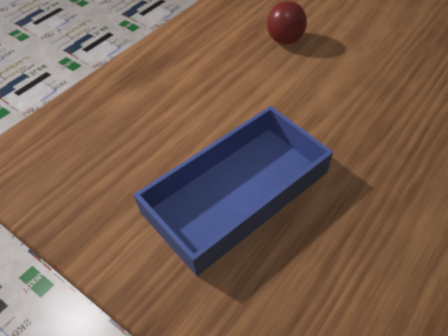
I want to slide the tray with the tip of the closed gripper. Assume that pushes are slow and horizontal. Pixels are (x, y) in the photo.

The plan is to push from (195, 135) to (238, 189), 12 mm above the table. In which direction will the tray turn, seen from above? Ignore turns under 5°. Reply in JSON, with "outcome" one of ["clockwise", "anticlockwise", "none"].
{"outcome": "none"}
